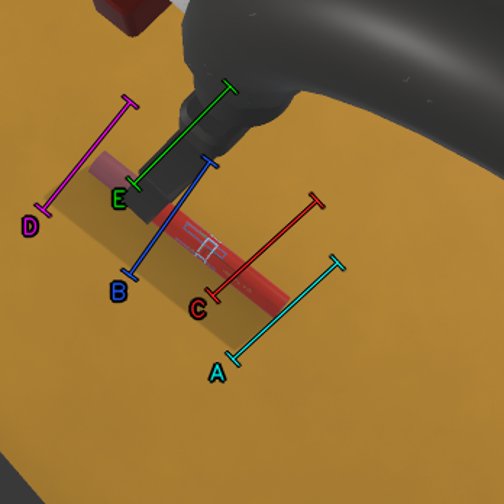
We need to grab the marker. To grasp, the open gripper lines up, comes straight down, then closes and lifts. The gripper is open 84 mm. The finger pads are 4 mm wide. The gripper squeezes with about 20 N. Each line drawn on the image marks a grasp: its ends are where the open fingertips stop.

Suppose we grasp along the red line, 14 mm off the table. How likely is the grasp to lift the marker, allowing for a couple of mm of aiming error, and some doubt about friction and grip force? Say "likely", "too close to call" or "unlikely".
unlikely
